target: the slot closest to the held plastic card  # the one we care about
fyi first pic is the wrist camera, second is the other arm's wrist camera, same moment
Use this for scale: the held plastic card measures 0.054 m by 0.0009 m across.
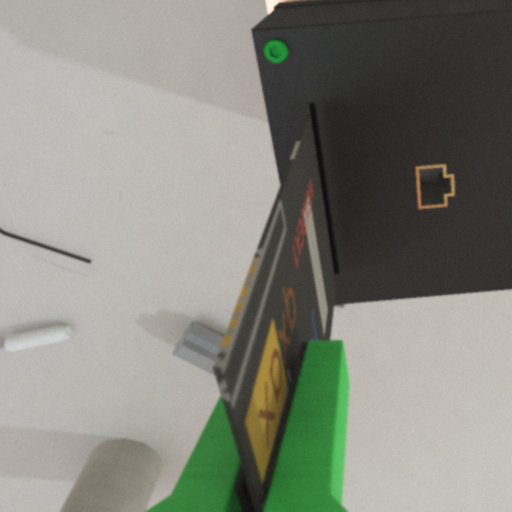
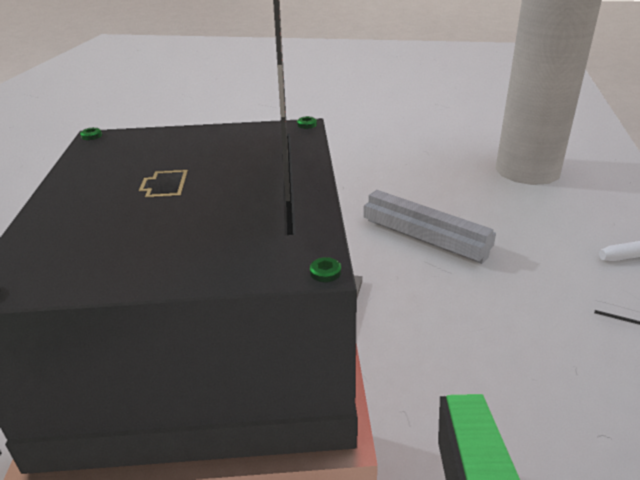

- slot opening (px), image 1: (324, 195)
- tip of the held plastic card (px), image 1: (322, 208)
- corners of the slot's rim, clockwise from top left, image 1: (309, 108), (314, 107), (338, 271), (333, 272)
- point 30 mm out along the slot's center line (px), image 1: (314, 253)
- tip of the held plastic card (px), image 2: (285, 148)
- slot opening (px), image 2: (287, 176)
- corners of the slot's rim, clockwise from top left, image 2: (283, 135), (288, 135), (293, 231), (286, 231)
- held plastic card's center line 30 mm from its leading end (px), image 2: (278, 21)
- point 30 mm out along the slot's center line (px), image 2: (279, 58)
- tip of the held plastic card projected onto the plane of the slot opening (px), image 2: (287, 176)
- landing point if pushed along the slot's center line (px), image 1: (324, 195)
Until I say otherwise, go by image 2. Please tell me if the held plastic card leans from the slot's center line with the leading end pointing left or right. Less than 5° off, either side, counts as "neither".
neither
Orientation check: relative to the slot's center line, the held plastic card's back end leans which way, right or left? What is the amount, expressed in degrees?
0°
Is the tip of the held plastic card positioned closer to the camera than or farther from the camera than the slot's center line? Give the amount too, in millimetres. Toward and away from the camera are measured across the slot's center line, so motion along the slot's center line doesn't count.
0.0 mm
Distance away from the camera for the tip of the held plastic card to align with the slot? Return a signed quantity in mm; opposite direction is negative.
0.0
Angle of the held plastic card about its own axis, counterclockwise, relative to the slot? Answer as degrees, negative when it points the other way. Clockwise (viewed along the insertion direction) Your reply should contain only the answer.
0
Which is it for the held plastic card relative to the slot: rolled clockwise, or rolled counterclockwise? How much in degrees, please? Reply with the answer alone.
0°
